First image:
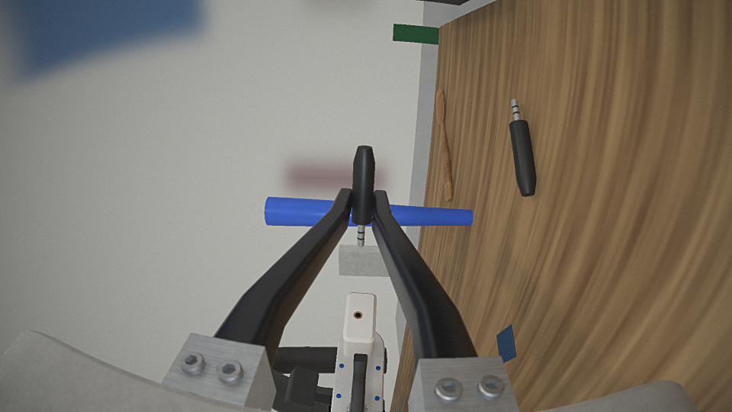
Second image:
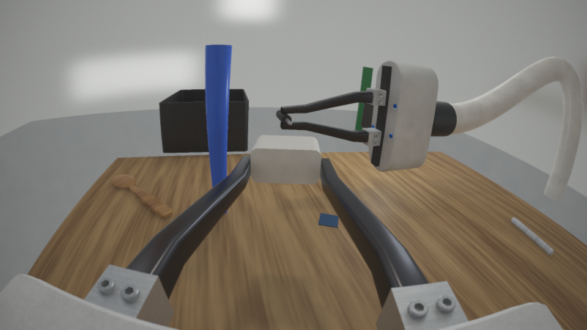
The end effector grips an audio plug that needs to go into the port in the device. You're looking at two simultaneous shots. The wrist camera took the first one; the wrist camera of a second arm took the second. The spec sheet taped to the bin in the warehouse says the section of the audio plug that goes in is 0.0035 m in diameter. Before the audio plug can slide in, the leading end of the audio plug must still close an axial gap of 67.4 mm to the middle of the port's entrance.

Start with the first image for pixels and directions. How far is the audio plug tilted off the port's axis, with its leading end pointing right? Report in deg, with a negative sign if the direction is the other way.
0
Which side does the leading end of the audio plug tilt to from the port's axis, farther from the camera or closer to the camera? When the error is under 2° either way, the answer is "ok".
closer
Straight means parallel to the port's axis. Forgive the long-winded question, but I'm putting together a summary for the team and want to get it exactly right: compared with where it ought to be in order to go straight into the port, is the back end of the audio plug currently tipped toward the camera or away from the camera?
Away
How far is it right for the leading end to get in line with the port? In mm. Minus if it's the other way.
0
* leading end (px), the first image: (360, 245)
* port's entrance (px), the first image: (358, 315)
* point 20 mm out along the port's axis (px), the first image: (358, 298)
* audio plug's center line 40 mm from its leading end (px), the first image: (364, 167)
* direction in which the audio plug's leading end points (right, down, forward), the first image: [-0.04, 0.91, 0.42]
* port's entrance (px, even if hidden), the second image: (287, 147)
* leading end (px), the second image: (290, 123)
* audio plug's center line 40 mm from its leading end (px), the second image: (281, 114)
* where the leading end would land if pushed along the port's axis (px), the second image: (287, 147)
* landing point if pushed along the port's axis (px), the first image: (357, 315)
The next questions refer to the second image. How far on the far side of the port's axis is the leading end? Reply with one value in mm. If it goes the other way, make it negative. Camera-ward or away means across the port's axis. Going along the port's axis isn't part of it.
0
